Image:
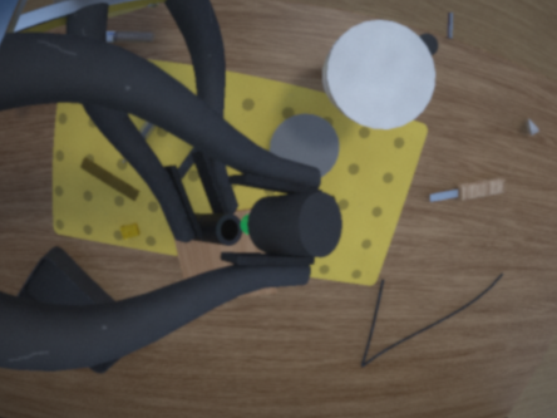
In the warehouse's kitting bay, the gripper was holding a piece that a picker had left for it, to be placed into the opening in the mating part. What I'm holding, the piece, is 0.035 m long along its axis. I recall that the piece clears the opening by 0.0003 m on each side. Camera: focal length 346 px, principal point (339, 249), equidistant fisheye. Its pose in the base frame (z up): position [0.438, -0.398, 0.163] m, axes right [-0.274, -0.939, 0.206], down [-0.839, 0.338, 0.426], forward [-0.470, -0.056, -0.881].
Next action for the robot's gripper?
Tilt the piece's rear end 2 deg toward the bottom of the picture, pivoting on its tip. Shift the piece 2.5 mm toward the bottom of the picture and 0.5 mm to the near side. Then push it straight in.
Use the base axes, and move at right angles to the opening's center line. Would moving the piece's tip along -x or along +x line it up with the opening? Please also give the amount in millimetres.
-x, 1.8 mm
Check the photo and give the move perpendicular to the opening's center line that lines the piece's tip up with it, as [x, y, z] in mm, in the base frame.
[-1.8, 1.3, 1.2]
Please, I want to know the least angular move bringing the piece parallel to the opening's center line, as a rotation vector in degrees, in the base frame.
[-1, -1, -1]
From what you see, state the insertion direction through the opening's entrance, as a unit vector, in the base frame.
[0.00, 0.67, -0.74]
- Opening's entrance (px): (229, 229)
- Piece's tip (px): (248, 224)
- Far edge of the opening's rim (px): (238, 230)
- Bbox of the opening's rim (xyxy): [221, 219, 238, 240]
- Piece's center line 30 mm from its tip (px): (309, 224)
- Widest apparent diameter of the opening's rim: 21 px
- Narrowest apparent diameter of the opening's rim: 17 px
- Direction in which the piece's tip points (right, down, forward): [-0.78, -0.05, 0.62]
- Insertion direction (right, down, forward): [-0.78, -0.09, 0.62]
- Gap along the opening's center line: 11.0 mm
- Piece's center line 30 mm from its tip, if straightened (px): (309, 228)
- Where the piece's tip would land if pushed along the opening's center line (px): (231, 223)
